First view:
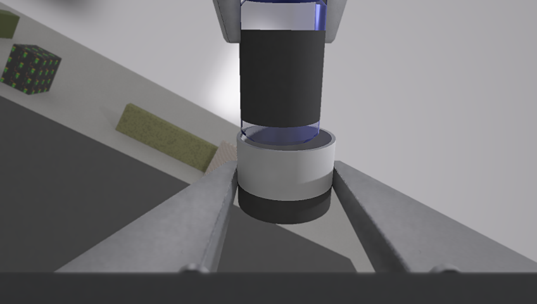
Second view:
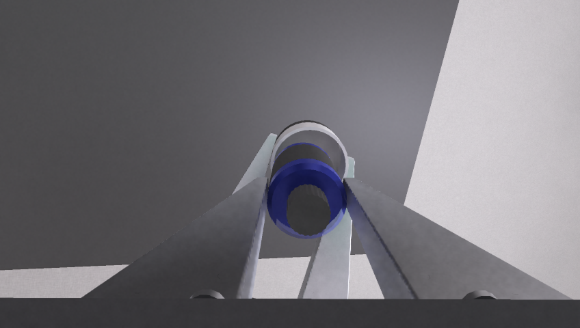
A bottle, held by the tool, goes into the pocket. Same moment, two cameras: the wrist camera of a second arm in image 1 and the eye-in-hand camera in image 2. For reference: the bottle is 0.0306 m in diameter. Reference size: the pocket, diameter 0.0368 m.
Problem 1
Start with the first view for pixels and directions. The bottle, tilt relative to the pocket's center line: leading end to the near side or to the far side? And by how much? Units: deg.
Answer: 0.1° to the near side
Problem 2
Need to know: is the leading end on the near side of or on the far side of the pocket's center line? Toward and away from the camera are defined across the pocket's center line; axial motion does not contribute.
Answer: near side
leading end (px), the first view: [279, 134]
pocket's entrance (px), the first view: [285, 135]
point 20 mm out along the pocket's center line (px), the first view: [287, 85]
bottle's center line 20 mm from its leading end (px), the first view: [280, 83]
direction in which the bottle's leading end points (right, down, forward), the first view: [-0.01, 0.94, 0.34]
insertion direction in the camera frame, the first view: [-0.01, 0.94, 0.34]
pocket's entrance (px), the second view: [309, 165]
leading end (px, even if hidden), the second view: [302, 171]
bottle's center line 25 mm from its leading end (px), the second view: [304, 185]
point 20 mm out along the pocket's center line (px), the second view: [311, 176]
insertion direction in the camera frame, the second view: [0.00, -0.23, 0.97]
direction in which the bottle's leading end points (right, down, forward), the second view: [0.00, -0.23, 0.97]
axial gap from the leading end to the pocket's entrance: 1.4 mm
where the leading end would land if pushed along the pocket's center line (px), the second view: [302, 170]
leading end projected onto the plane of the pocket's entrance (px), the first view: [279, 138]
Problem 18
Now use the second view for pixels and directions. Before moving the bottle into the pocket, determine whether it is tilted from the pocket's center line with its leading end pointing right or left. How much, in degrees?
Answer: 0.0°
